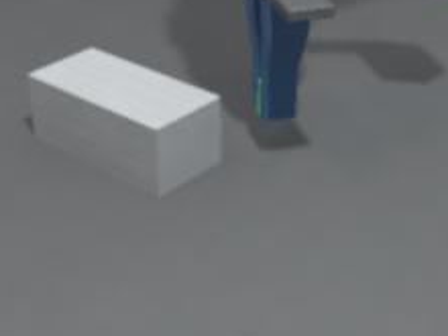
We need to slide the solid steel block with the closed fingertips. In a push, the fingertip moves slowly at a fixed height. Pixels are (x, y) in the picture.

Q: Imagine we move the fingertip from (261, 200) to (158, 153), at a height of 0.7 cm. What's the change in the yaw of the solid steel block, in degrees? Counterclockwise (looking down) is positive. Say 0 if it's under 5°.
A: 0
